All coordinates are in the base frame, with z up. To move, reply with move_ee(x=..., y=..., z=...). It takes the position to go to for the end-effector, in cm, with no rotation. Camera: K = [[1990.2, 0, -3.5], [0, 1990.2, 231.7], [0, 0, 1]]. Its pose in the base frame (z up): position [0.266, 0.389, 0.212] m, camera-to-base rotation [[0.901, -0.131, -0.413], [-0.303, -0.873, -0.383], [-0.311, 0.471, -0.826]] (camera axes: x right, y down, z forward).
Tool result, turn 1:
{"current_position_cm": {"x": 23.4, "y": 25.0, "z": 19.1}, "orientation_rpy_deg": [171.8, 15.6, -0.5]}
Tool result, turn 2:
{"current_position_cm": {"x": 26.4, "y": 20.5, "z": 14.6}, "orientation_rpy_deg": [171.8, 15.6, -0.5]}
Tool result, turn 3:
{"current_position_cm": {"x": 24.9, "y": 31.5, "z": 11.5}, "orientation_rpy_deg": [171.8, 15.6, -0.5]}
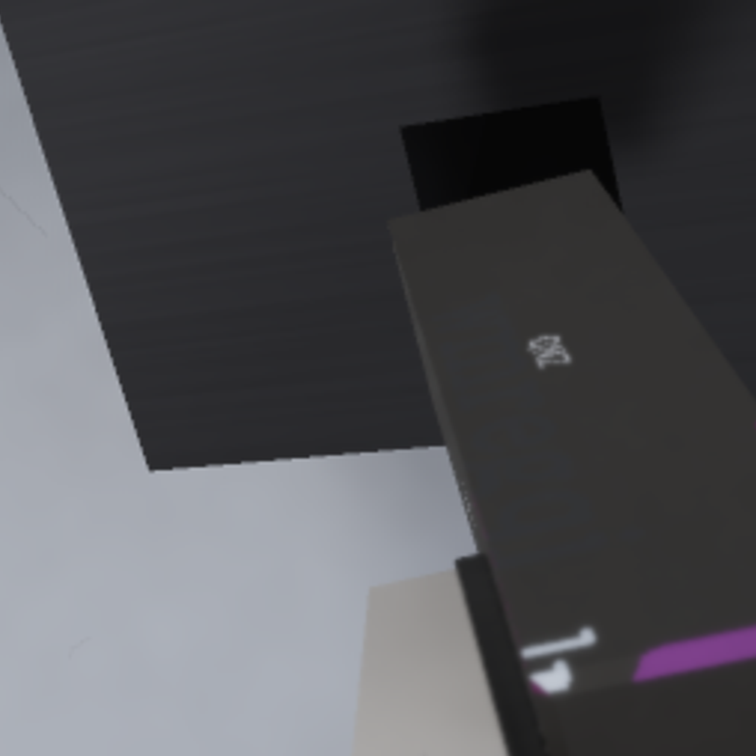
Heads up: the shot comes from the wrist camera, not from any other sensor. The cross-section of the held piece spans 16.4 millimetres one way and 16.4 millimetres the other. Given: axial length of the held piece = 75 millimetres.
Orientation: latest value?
[171.8, 15.6, -0.5]

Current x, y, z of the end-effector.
{"x": 24.9, "y": 31.5, "z": 11.5}

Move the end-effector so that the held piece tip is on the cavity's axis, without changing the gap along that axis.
move_ee(x=24.8, y=31.3, z=11.5)

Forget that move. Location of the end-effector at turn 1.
{"x": 23.4, "y": 25.0, "z": 19.1}
